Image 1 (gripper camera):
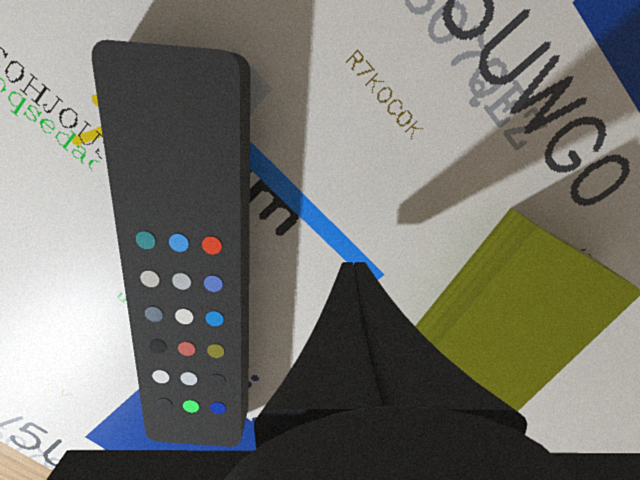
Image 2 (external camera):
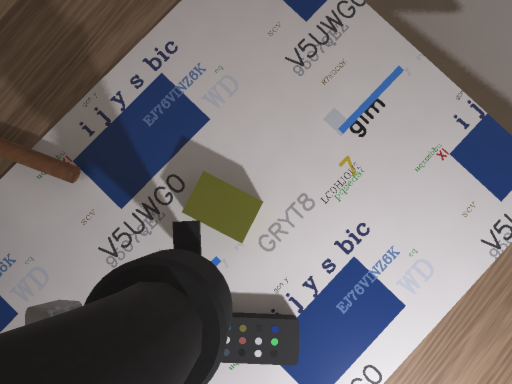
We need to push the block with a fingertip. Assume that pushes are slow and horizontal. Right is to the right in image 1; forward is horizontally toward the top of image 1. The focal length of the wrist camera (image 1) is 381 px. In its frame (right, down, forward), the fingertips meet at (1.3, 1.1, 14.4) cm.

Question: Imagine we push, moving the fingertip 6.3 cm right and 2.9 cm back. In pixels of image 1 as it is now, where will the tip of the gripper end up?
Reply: (506, 333)

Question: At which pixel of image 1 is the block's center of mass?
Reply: (513, 313)

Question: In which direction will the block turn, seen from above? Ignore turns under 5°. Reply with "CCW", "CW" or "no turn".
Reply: CCW
